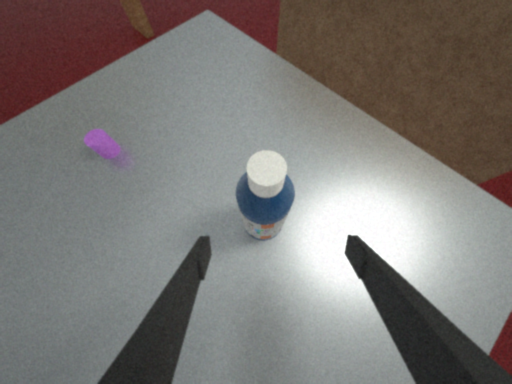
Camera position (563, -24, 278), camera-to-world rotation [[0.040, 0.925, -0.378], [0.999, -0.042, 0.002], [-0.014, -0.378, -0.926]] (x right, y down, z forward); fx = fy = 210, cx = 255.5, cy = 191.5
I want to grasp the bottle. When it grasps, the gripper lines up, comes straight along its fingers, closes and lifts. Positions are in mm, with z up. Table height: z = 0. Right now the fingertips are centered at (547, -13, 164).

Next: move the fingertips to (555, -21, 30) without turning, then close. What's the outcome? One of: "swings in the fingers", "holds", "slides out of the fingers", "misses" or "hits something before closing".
misses

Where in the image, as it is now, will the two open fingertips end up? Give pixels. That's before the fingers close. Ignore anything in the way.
(229, 269) and (294, 269)
